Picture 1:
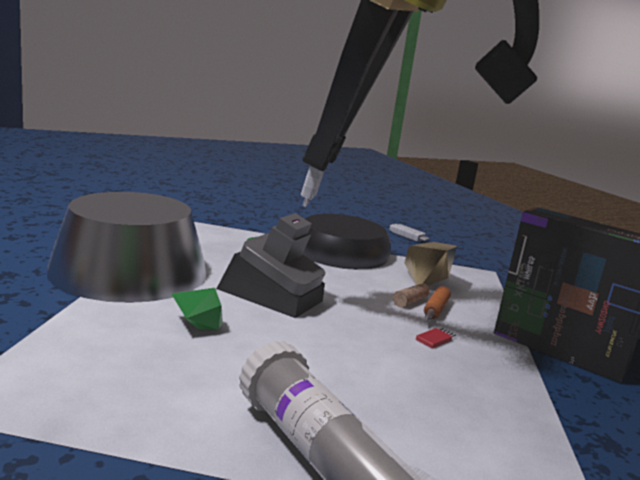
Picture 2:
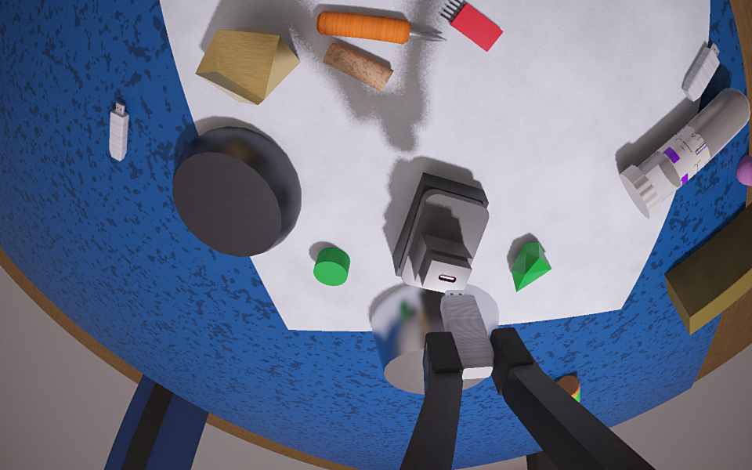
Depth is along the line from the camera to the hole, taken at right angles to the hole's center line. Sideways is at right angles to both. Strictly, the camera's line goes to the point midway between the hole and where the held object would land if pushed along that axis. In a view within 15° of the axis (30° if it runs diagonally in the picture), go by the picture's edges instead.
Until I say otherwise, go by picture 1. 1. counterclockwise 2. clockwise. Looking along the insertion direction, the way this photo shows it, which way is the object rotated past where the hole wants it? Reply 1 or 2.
1

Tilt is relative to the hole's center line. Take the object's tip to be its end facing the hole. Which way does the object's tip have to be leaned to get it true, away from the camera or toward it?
Away

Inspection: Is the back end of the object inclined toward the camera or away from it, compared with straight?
The back end is inclined 2° away from the camera.

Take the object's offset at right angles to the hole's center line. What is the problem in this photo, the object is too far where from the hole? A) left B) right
B

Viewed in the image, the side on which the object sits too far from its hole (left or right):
Right

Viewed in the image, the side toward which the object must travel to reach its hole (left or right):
Left

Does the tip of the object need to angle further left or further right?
Further left
